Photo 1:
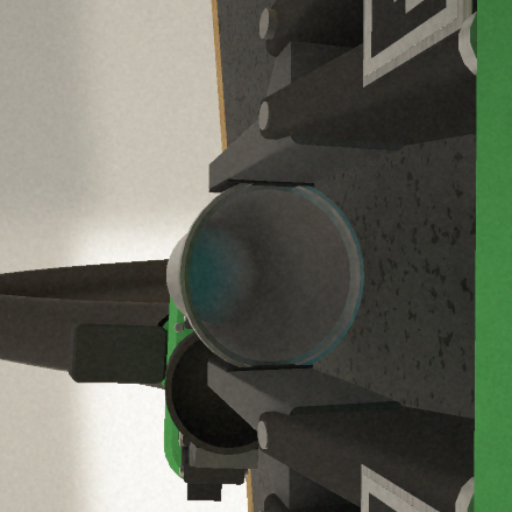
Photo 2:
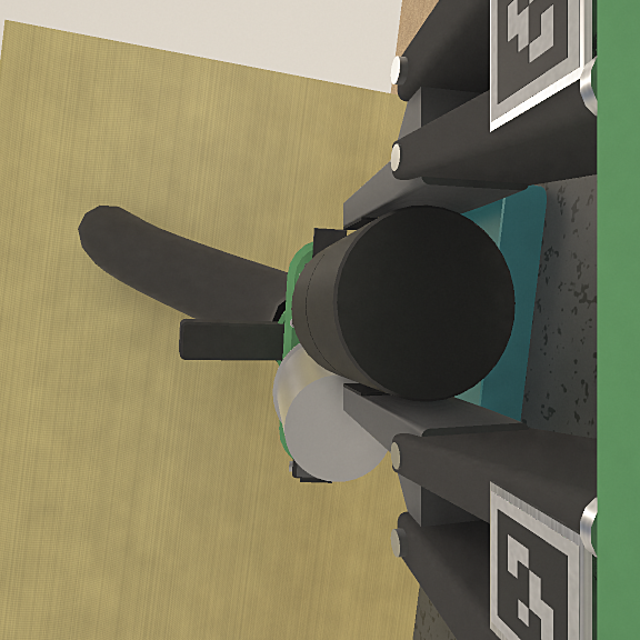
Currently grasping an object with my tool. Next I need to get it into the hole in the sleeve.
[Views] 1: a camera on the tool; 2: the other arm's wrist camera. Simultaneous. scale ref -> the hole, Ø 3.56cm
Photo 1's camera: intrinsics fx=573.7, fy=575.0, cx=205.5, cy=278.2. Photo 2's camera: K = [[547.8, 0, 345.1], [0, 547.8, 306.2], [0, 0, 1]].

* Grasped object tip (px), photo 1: [216, 275]
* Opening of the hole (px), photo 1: [229, 388]
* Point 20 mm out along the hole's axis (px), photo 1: [236, 395]
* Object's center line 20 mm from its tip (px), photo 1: [236, 275]
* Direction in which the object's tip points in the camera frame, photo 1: [-0.25, -0.01, 0.97]
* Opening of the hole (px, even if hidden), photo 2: [359, 308]
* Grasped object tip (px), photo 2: [339, 428]
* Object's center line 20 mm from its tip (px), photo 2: [335, 411]
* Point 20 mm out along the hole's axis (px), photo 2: [342, 310]
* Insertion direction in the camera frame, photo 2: [0.26, -0.03, -0.96]
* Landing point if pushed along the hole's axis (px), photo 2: [342, 431]
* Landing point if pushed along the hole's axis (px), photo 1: [215, 276]

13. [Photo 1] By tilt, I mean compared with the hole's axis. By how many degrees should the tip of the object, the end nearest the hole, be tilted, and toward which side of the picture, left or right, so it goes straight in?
11.1° to the right

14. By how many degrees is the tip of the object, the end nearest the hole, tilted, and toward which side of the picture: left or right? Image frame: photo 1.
11.1° to the left

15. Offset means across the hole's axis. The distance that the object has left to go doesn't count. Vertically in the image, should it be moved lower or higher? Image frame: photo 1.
Lower

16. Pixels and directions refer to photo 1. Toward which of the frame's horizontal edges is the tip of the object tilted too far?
Toward the top edge
